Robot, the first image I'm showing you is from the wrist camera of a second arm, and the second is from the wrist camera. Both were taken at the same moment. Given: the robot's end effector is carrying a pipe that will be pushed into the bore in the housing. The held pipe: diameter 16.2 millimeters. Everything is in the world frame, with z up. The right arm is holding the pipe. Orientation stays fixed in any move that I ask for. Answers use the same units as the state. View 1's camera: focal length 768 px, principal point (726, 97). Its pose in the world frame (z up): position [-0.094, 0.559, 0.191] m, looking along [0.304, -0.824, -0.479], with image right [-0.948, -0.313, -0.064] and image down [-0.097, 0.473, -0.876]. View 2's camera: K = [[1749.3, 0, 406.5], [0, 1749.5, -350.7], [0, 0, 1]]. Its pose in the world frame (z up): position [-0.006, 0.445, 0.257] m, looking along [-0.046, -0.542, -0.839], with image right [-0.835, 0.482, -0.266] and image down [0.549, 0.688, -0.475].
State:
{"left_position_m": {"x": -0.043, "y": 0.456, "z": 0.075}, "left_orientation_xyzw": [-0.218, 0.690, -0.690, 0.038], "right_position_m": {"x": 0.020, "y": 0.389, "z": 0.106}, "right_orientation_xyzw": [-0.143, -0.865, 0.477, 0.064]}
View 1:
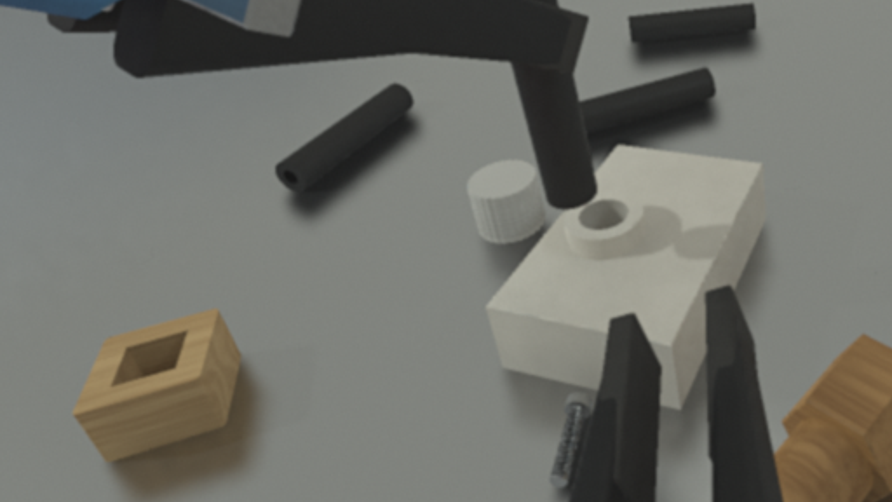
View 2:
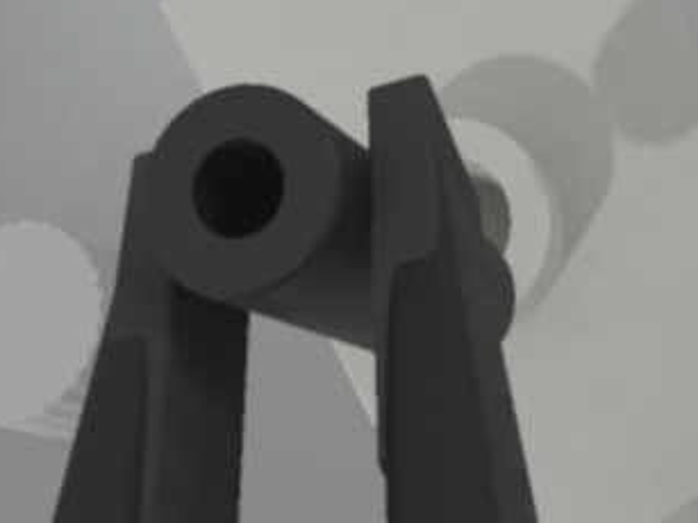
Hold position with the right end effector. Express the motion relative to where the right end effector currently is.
{"x": 0.000, "y": 0.000, "z": 0.000}

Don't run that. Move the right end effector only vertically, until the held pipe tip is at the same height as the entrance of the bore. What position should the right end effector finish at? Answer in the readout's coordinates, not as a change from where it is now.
{"x": 0.020, "y": 0.389, "z": 0.089}

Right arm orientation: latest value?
[-0.143, -0.865, 0.477, 0.064]
